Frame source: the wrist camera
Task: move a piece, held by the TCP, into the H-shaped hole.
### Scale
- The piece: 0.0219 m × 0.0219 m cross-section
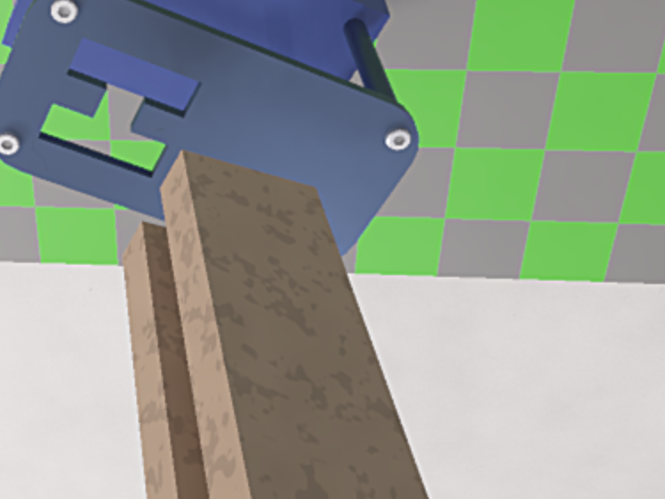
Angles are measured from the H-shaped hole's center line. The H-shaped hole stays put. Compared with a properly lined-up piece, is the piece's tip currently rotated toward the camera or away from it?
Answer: The tip is rotated 5° toward the camera.
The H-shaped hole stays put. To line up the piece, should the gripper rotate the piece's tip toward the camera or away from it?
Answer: Rotate the tip 5° away from the camera.
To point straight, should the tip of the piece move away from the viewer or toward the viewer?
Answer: away
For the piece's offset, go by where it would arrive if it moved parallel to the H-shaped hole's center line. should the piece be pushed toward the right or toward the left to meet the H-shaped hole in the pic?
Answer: toward the left
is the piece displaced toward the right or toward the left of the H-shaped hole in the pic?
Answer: toward the right
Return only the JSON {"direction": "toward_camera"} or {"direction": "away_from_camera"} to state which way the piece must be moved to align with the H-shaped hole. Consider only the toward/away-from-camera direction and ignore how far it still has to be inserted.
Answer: {"direction": "toward_camera"}
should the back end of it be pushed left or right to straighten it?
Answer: left
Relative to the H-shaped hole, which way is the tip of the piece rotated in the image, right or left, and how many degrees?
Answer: Left, 6 degrees
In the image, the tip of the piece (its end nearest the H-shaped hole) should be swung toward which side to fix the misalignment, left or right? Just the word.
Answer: right
